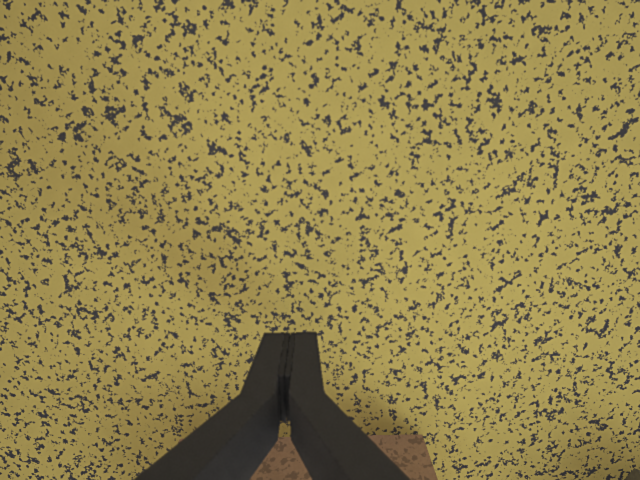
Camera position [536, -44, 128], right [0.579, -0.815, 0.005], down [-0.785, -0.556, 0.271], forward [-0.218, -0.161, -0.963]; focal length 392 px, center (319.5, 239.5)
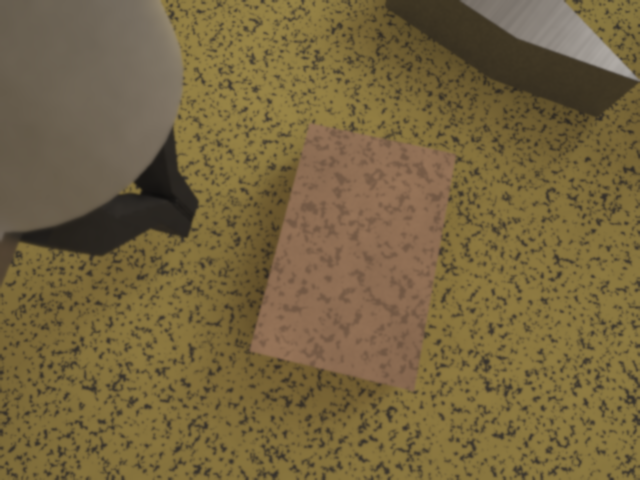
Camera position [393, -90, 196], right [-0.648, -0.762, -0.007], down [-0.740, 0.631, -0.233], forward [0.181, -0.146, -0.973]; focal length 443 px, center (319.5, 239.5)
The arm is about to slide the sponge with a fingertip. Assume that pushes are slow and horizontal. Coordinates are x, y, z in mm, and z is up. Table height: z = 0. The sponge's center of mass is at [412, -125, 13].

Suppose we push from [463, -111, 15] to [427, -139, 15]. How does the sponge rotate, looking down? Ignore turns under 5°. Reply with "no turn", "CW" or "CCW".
CW
